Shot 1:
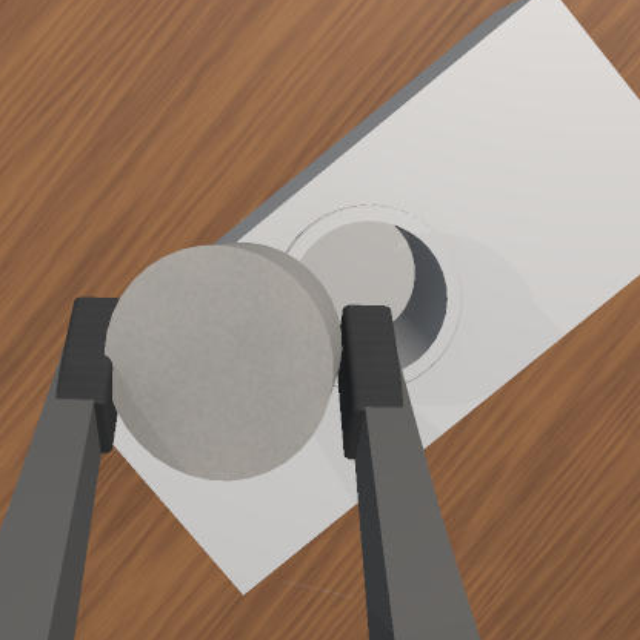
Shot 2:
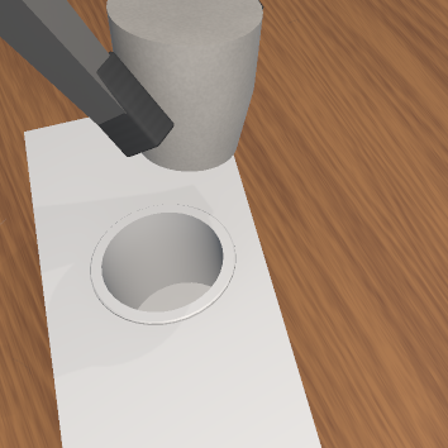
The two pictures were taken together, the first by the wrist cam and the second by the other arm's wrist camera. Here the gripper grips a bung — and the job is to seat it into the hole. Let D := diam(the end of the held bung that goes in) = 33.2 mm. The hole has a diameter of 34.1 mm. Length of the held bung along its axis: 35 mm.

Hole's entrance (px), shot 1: (368, 299)
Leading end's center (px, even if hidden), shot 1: (265, 322)
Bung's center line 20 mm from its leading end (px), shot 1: (239, 343)
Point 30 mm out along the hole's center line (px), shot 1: (393, 330)
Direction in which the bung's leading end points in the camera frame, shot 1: [0.22, -0.02, 0.97]
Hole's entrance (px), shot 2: (162, 260)
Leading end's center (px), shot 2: (187, 142)
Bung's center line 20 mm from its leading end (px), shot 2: (186, 69)
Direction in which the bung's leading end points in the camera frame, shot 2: [-0.08, 0.63, 0.77]
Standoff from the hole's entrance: 23 mm
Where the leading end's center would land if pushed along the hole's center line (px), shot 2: (201, 201)
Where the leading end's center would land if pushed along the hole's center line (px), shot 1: (262, 299)
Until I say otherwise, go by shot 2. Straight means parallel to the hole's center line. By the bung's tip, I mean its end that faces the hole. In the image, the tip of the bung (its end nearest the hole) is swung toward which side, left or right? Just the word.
left
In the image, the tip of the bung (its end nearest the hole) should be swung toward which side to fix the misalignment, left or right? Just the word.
right
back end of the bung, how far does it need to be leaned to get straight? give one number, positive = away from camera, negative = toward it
-9.2°
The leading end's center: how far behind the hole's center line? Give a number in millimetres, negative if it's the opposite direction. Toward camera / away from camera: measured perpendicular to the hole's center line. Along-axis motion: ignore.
17
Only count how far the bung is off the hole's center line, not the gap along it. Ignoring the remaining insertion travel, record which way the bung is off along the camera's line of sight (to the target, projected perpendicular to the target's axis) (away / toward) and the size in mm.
Away, 17 mm
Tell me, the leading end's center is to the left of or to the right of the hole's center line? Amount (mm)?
15 mm right
